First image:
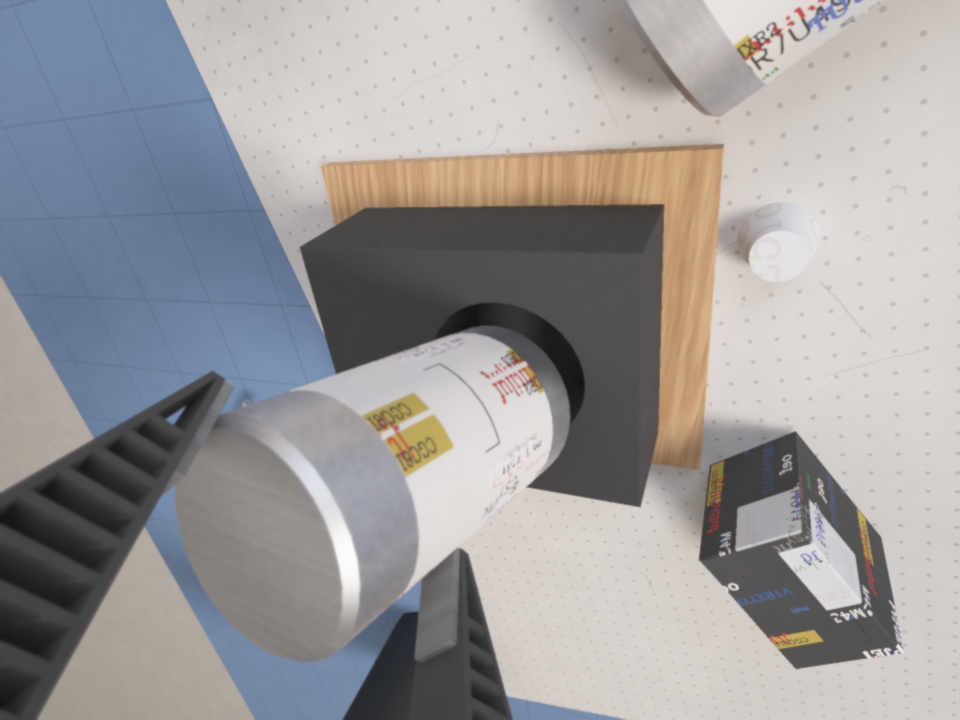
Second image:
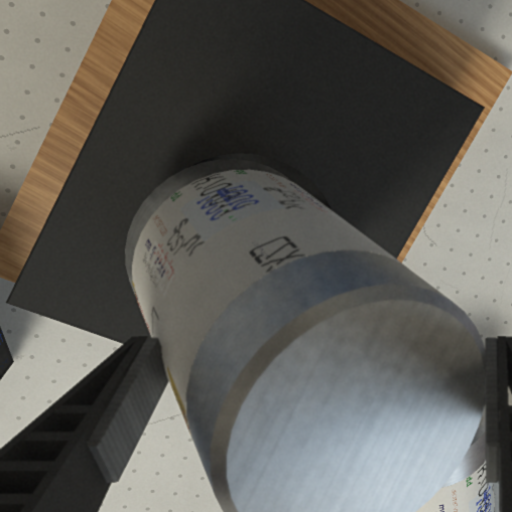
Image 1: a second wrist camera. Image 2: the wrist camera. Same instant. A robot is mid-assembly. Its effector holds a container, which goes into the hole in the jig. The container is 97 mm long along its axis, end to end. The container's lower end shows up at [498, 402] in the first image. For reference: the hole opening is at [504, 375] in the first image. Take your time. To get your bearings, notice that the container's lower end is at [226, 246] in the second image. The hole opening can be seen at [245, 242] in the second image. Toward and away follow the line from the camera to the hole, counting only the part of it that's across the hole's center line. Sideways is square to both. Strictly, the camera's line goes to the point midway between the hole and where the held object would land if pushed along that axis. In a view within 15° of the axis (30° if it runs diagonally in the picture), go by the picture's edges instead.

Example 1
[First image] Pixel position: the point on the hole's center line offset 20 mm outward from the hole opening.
[482, 410]
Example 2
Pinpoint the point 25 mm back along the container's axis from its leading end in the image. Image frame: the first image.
[456, 427]
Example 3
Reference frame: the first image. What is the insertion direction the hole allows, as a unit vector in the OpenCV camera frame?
[0.37, -0.50, 0.78]
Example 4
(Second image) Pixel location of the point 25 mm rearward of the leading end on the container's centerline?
[251, 277]
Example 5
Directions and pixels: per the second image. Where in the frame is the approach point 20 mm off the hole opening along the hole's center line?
[240, 267]
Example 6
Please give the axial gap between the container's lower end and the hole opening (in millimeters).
8.7
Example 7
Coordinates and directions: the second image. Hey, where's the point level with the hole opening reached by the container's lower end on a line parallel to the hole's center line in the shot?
[228, 236]
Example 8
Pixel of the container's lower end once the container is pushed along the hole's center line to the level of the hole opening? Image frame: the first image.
[507, 388]
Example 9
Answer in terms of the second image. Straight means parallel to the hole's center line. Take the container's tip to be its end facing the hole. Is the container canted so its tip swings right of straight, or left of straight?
Left
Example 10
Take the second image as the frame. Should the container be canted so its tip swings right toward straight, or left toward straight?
Right
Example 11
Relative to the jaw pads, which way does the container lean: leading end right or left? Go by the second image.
left
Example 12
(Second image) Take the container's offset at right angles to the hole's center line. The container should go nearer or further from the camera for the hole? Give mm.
Further, 1.0 mm.
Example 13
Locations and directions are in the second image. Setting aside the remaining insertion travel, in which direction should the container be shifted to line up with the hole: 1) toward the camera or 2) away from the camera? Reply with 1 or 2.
2
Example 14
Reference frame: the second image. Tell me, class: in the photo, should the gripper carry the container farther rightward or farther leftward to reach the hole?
It should carry it farther rightward.
